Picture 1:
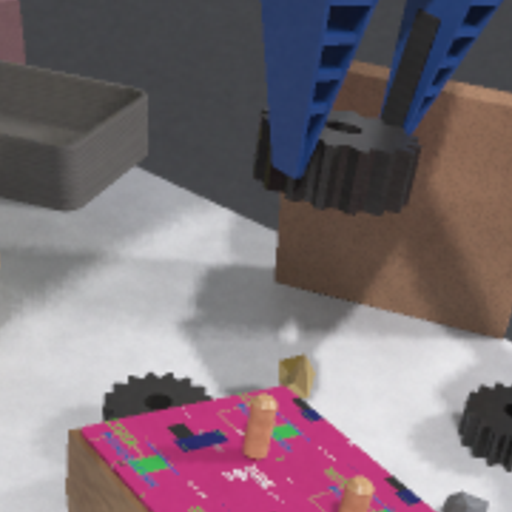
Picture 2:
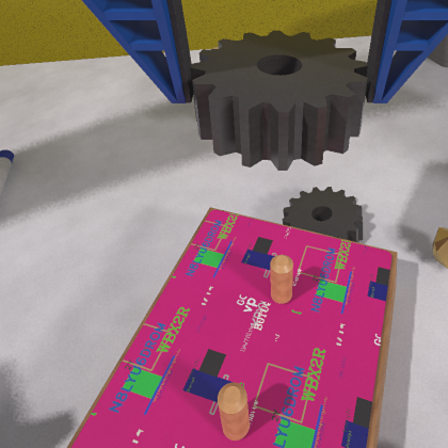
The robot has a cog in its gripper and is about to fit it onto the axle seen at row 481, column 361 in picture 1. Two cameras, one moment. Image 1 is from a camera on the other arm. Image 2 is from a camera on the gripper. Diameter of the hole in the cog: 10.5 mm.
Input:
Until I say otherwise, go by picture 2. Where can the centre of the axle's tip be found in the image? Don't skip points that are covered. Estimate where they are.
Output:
[231, 395]
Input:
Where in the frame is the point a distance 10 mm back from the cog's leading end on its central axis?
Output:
[279, 82]
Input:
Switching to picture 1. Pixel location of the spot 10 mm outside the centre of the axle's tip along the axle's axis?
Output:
[370, 451]
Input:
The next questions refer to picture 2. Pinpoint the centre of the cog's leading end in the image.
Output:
[279, 117]
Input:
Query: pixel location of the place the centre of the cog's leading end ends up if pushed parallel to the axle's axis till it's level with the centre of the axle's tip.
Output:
[278, 279]
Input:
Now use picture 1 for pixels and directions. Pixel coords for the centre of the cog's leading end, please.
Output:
[330, 187]
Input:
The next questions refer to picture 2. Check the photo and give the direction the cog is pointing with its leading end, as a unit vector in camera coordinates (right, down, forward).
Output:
[-0.01, 0.82, 0.57]
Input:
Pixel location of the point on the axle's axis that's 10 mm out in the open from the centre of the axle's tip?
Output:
[229, 377]
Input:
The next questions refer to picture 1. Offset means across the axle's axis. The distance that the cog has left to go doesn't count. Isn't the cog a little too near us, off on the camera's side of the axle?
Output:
No
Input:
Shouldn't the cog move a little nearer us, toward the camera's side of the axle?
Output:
Yes
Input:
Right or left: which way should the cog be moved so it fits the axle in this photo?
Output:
right
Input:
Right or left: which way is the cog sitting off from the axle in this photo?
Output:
left
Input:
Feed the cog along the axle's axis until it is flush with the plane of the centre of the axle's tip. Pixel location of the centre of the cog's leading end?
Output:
[283, 409]
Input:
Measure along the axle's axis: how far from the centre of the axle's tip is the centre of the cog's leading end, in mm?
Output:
66 mm
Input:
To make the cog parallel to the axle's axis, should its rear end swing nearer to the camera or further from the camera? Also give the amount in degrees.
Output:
1° nearer
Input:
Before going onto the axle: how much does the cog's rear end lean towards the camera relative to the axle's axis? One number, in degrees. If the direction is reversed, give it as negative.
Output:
-1
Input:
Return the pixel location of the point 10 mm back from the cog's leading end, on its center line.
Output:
[338, 146]
